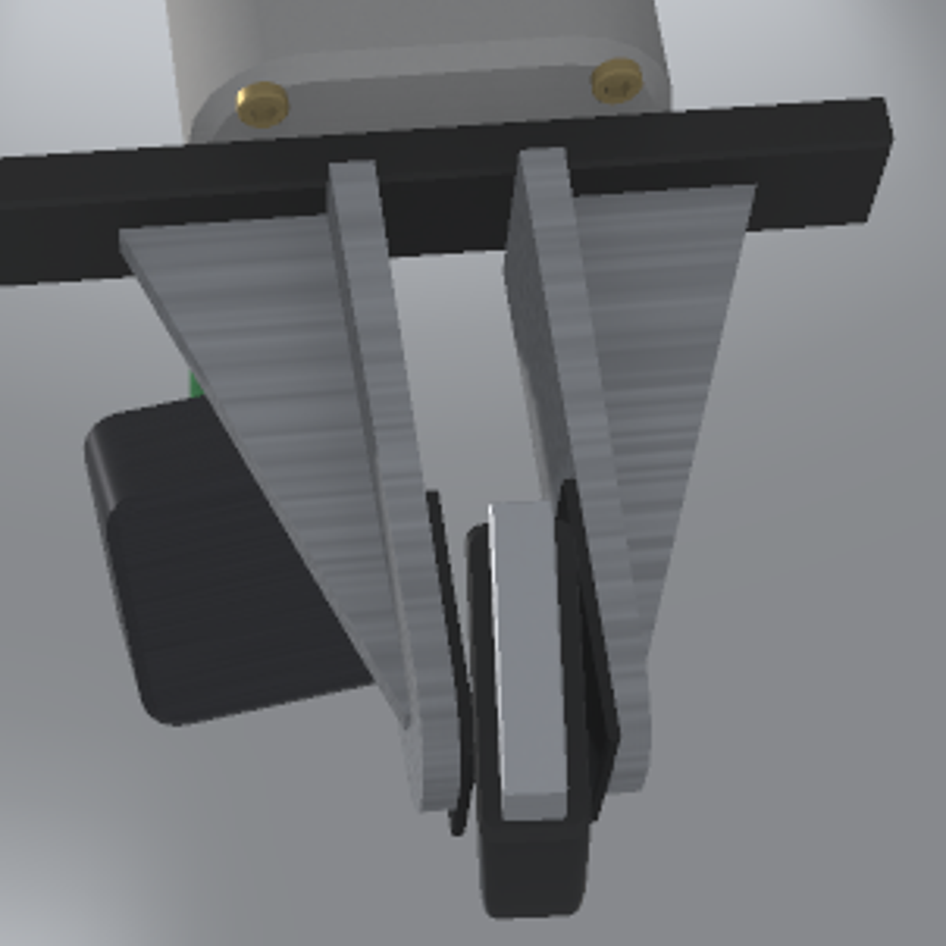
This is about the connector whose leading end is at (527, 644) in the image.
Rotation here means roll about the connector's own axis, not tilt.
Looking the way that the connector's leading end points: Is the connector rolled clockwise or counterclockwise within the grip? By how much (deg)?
counterclockwise, 5°
